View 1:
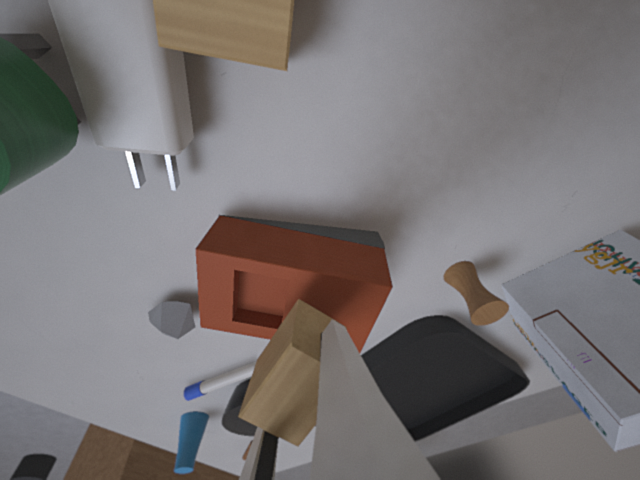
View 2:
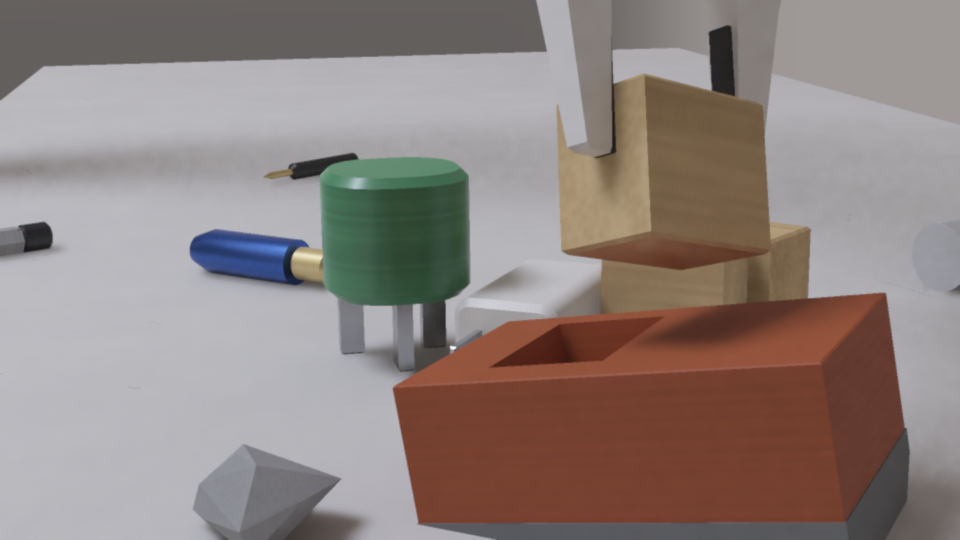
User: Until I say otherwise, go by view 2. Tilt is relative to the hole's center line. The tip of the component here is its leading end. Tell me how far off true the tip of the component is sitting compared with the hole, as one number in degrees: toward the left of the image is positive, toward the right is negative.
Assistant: 7°
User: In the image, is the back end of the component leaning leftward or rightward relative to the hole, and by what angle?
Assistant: Rightward, 7°
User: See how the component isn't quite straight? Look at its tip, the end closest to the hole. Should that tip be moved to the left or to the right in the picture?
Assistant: Right
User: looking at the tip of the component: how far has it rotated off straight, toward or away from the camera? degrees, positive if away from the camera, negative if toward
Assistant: -19°
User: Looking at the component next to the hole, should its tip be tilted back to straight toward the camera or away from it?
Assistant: Its tip should be tilted back away from the camera.
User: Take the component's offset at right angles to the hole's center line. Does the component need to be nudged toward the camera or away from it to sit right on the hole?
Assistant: Away from it
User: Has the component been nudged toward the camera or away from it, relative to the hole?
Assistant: Toward it
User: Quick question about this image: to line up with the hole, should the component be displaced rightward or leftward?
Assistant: It should be displaced leftward.
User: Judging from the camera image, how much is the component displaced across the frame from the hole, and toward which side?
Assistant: 18.9 mm toward the right
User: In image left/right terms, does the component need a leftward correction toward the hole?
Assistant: Yes
